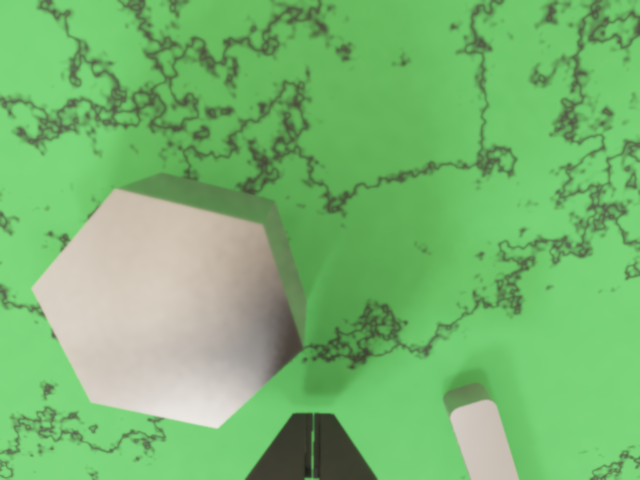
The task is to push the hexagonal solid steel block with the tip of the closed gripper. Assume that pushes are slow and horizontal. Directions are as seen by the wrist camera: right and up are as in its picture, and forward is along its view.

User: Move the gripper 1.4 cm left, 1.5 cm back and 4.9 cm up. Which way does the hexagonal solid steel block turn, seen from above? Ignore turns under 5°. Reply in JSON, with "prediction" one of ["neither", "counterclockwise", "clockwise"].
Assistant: {"prediction": "counterclockwise"}
